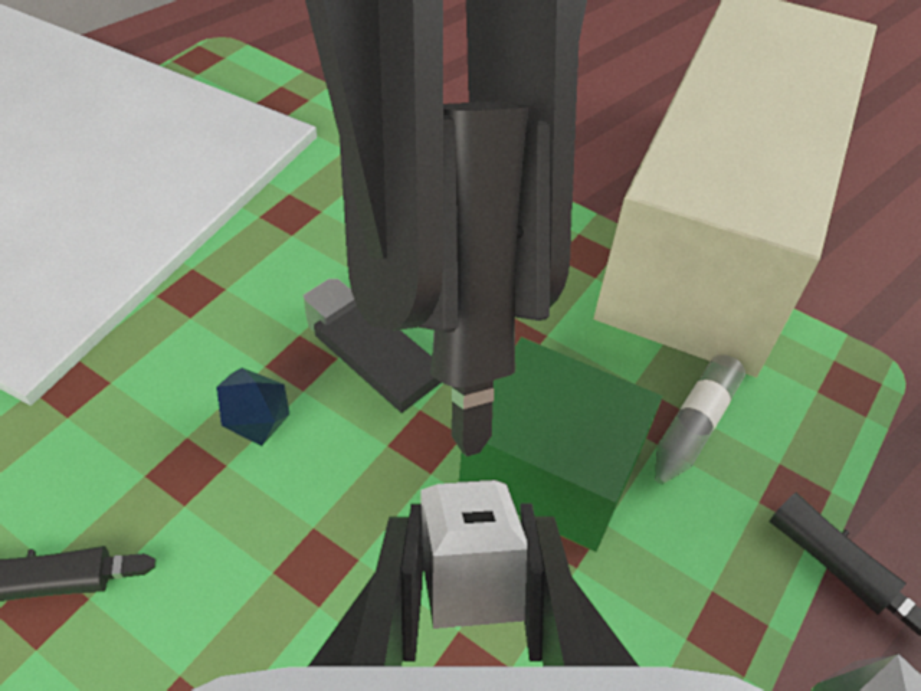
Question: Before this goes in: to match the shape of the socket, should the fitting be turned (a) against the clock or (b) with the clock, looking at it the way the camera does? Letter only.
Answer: b
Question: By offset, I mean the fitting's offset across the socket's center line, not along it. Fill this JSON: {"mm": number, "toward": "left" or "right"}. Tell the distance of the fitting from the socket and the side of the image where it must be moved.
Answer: {"mm": 1, "toward": "right"}
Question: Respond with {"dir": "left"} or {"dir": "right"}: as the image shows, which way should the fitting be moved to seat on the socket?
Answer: {"dir": "right"}
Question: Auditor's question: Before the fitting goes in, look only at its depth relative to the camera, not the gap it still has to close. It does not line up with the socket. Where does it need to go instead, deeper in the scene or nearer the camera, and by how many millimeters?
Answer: Deeper in the scene, 16 mm
